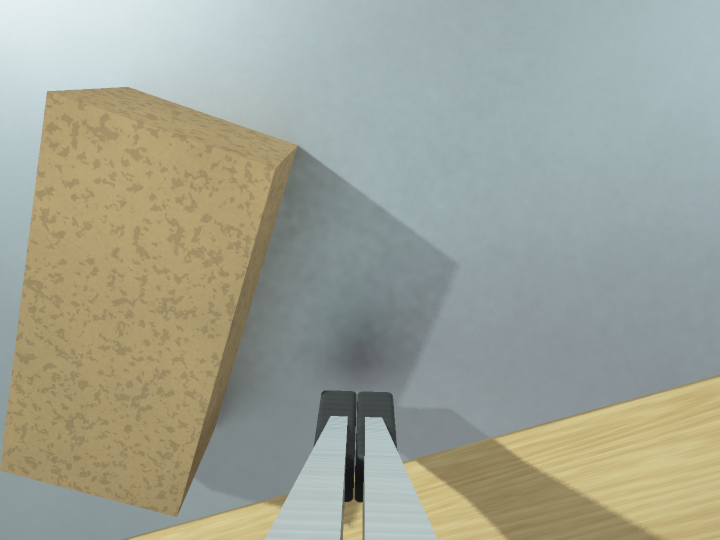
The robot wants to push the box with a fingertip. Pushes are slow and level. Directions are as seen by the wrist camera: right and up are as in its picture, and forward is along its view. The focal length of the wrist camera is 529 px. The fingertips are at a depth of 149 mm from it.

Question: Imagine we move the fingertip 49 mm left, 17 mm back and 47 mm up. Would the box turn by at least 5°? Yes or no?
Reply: Yes

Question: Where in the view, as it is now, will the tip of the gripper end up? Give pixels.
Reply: [159, 240]

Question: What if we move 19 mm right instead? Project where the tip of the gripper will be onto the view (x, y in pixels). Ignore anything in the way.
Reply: [422, 411]

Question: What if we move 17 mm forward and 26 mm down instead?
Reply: [356, 479]
